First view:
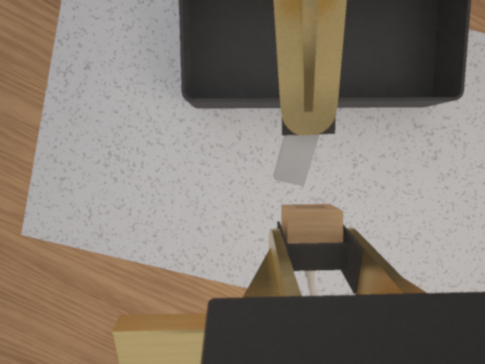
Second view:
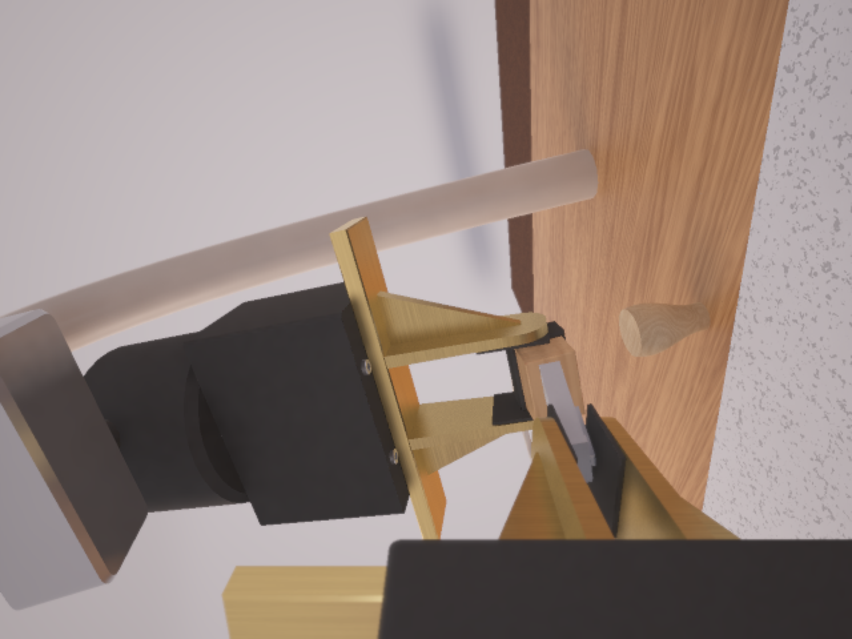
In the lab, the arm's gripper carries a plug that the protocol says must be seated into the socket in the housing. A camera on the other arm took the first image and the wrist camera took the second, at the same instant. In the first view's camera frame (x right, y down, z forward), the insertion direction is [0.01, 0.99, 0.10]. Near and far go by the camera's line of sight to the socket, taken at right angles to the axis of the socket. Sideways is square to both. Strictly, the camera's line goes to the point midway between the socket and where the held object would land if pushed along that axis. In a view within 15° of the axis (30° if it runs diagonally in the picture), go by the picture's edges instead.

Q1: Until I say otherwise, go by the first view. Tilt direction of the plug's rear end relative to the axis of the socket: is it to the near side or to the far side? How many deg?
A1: Near side, 5.6°

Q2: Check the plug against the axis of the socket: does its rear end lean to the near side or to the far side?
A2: Near side

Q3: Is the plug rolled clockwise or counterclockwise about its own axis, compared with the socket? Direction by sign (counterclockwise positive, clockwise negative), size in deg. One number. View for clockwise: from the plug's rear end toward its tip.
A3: 1.9

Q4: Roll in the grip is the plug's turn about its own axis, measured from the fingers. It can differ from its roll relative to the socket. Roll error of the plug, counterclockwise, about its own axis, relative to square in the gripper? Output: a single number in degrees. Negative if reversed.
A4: 13.9

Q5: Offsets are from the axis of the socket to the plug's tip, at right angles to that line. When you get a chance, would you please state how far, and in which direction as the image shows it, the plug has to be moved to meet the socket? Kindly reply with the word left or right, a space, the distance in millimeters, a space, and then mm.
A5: right 9 mm

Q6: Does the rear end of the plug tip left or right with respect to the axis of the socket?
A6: Right

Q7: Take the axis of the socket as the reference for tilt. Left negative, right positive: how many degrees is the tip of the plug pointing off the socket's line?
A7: -15.4°

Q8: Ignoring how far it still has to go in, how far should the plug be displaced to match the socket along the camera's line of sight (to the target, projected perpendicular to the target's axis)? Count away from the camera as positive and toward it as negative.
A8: +5 mm
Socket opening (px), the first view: [310, 207]
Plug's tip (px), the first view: [288, 181]
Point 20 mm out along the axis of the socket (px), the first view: [311, 158]
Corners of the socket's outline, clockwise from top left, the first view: [293, 205], [323, 205], [327, 208], [297, 208]
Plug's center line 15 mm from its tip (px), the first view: [298, 145]
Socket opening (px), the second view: [556, 390]
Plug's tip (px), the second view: [551, 378]
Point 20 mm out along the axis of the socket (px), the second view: [580, 423]
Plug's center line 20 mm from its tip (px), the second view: [567, 432]
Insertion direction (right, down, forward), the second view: [-0.07, -0.31, 0.95]
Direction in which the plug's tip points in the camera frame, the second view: [0.02, -0.55, 0.83]
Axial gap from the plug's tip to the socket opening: 11 mm
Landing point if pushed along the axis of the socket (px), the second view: [540, 363]
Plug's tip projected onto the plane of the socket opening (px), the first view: [287, 208]

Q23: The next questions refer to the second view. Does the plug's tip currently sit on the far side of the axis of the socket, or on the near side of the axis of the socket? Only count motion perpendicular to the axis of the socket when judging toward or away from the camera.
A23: Near side

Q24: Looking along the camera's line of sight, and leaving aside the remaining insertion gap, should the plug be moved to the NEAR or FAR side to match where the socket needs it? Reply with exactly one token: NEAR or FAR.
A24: FAR
